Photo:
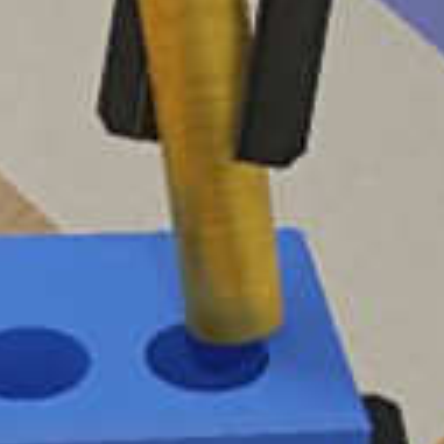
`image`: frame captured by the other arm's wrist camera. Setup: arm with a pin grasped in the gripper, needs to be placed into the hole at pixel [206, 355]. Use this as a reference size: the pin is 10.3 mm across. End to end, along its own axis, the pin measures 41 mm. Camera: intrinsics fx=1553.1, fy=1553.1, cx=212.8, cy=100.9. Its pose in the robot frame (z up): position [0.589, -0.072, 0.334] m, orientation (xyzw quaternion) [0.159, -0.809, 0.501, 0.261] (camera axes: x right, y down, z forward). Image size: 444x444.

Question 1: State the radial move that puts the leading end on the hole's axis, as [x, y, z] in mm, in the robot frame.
[2.5, 5.6, -1.5]
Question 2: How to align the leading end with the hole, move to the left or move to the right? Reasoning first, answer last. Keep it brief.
Leading end at (235, 317), hole at (206, 355)
Gap along the axis ≈ 0.9 mm
Pushed straight in, it lands at (234, 325)
Its miss has a component of 26.3 px to the right
Scale that way ≈ 9.78 px/mm
Offset = 26.3 / 9.78 = 2.7 mm
So: Left
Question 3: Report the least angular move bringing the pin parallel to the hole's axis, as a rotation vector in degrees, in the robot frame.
[-2, -9, 1]
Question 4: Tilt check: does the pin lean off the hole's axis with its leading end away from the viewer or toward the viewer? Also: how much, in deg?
2° toward
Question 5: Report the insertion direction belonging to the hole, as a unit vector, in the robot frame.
[-0.55, 0.02, -0.84]
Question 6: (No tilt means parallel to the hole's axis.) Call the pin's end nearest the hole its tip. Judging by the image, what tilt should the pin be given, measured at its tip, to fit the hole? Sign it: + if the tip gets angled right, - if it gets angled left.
-9°
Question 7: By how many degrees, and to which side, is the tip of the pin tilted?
9° to the right
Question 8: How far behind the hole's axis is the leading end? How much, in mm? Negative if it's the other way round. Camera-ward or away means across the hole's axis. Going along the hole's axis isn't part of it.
5.7
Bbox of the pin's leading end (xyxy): [186, 292, 284, 344]
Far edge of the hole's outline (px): (209, 320)
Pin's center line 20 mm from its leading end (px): (212, 143)
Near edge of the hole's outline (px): (204, 393)
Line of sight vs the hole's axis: 55°
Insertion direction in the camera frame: [-0.04, 0.90, 0.43]
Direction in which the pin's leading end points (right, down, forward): [0.12, 0.91, 0.39]
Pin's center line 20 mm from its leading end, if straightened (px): (244, 146)
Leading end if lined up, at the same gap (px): (207, 347)
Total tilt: 9°
